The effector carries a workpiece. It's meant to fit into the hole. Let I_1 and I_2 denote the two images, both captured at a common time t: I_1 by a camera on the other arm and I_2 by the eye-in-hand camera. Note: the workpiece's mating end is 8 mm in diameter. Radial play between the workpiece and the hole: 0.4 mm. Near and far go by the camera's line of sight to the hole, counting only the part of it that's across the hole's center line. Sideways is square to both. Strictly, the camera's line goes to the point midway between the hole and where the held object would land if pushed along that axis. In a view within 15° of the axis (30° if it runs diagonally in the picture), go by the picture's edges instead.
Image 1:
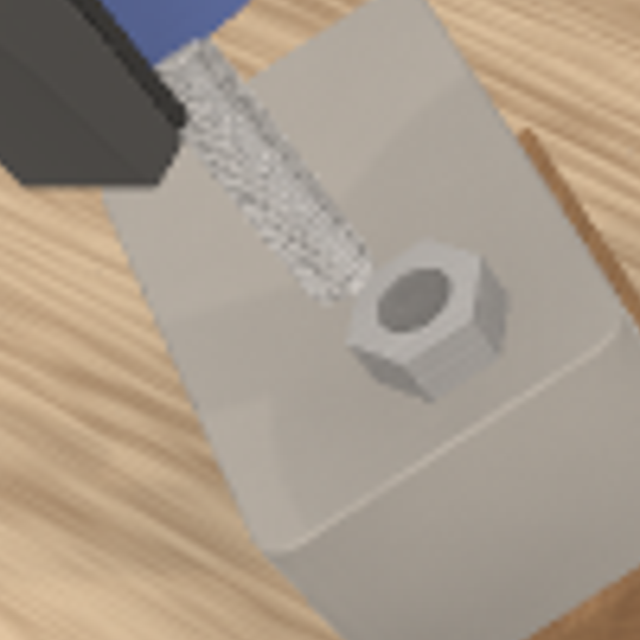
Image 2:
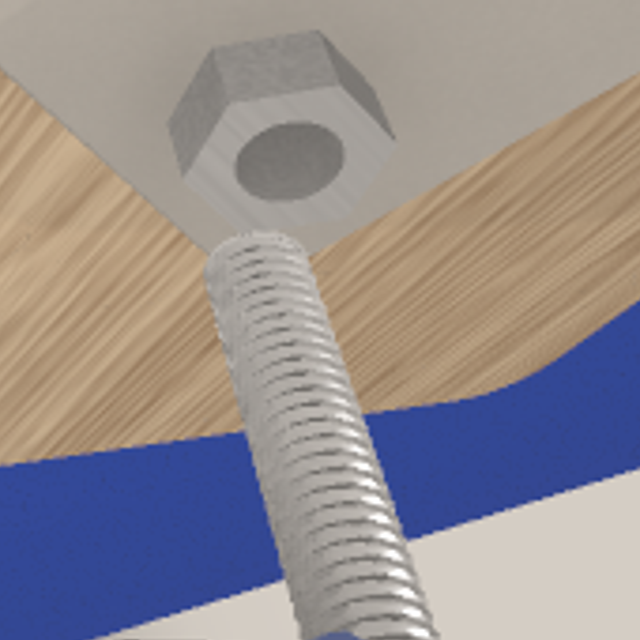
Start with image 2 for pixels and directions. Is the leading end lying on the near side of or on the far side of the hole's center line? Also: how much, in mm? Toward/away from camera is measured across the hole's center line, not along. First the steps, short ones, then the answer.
Image 2: leading end at [254, 265], hole at [289, 162]
Image 1: leading end at [341, 274], hole at [414, 300]
Let g be the gap along the axis, d the offset away from image 2's camera, and s the offset to the right in image 2
s ≈ -5.0 mm
In image 2 it looks 6.5 mm out along the axis: 0.72 g + 0.7 d + 0.02 s = 6.5
In image 1 it looks 6.5 mm out along the axis: 0.75 g - 0.29 d + 0.59 s = 6.5
Solving: g = 11.6 mm, d = -2.5 mm
Answer: 2.5 mm to the near side

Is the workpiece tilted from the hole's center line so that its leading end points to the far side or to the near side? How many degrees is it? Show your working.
Leading end at [254, 265]
20 mm back along its center line: [324, 493]
If it were straight, that would be at [324, 493]
The difference has a component of 0.0 px to the far side
At about 9.28 px/mm, that's 0.0 / 9.28 = 0.0 mm
Its rear end leans asin(0.0 / 20) = 0° that way
Answer: 0 degrees

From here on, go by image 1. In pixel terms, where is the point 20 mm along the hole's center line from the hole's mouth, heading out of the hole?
[323, 179]

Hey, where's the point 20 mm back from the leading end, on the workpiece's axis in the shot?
[242, 147]

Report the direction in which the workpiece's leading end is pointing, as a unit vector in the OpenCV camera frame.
[0.36, 0.54, 0.76]

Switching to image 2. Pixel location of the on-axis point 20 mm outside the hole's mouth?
[358, 356]

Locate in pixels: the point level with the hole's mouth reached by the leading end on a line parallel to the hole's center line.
[222, 158]

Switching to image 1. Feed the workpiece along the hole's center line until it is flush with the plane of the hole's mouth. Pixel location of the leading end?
[393, 342]
